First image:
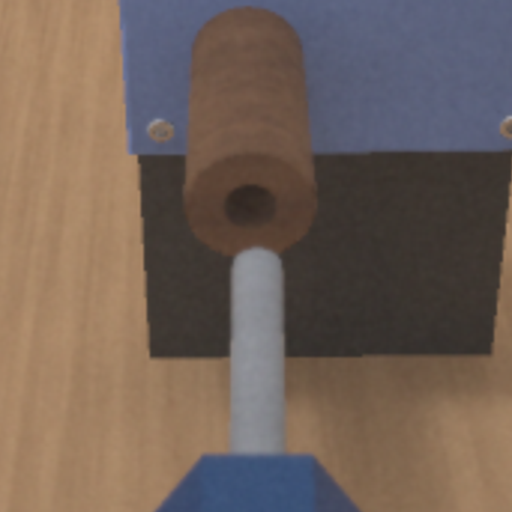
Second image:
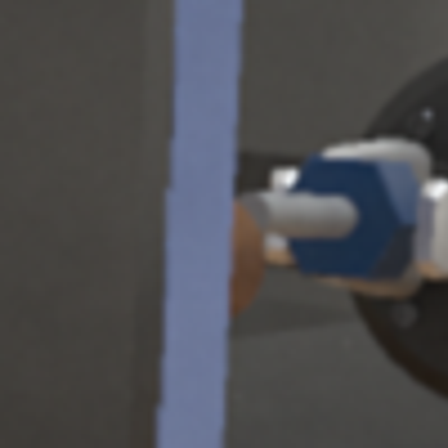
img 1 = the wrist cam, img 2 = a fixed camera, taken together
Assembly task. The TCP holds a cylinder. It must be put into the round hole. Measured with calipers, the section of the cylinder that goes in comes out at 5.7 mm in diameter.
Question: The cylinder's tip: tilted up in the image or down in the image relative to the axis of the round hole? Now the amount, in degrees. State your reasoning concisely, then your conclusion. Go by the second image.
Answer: Tip at (250, 214)
50 mm back along its center line: (371, 218)
If it were straight, that would be at (369, 186)
The difference has a component of 32.3 px down in the image
At about 6.78 px/mm, that's 32.3 / 6.78 = 4.8 mm
Its back end leans asin(4.8 / 50) = 6° that way, so its tip points up in the image
Answer: Up, 6°
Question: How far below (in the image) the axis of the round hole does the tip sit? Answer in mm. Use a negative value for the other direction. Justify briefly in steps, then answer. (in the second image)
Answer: Tip at (250, 214), round hole at (203, 256)
Gap along the axis ≈ 18.0 mm
Pushed straight in, it lands at (200, 225)
Its miss has a component of 30.7 px up in the image
Scale that way ≈ 7.92 px/mm
Offset = 30.7 / 7.92 = 3.9 mm
Answer: -3.9
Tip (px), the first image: (257, 267)
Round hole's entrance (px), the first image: (250, 206)
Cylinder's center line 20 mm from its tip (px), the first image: (257, 396)
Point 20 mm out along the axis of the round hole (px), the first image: (252, 304)
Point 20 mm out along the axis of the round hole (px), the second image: (258, 242)
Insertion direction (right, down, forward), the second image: [-0.45, 0.09, -0.89]
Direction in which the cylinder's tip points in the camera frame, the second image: [-0.46, 0.00, -0.89]
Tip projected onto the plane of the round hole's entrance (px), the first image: (255, 181)
